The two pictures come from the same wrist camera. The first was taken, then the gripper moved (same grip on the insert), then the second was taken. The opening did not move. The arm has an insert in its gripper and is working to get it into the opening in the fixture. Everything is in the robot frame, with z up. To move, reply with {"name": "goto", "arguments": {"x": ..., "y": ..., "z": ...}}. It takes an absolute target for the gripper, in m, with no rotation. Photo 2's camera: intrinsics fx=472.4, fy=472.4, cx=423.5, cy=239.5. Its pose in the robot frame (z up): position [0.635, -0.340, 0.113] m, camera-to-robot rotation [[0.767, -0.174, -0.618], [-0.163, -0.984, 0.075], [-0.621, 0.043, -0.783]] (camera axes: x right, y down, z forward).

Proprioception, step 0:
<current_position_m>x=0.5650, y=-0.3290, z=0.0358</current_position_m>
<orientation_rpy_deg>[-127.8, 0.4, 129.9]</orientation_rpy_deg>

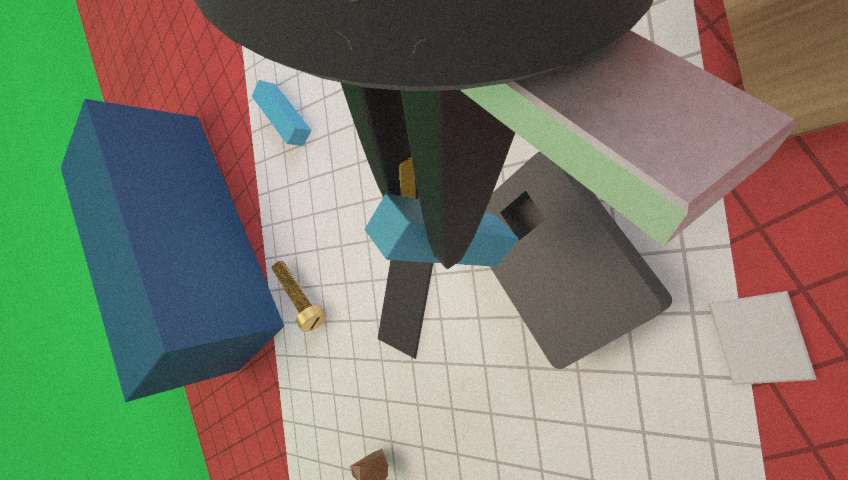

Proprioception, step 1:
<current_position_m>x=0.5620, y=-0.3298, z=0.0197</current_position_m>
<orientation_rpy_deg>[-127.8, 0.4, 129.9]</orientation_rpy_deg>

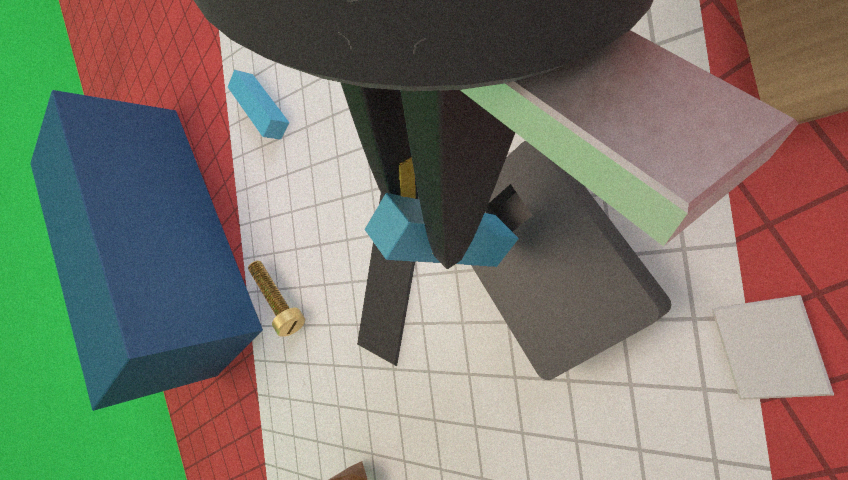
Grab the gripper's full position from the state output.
x=0.5620, y=-0.3298, z=0.0197
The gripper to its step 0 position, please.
{"name": "goto", "arguments": {"x": 0.5650, "y": -0.3290, "z": 0.0358}}
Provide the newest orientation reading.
[-127.8, 0.4, 129.9]
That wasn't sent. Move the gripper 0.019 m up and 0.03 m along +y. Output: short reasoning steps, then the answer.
Now at x=0.5620, y=-0.3298, z=0.0197
Move by x=0.0000, y=0.0300, z=0.0190
x: 0.5620 + 0.0000 = 0.5620
y: -0.3298 + 0.0300 = -0.2998
z: 0.0197 + 0.0190 = 0.0387
Answer: {"name": "goto", "arguments": {"x": 0.5620, "y": -0.2998, "z": 0.0387}}
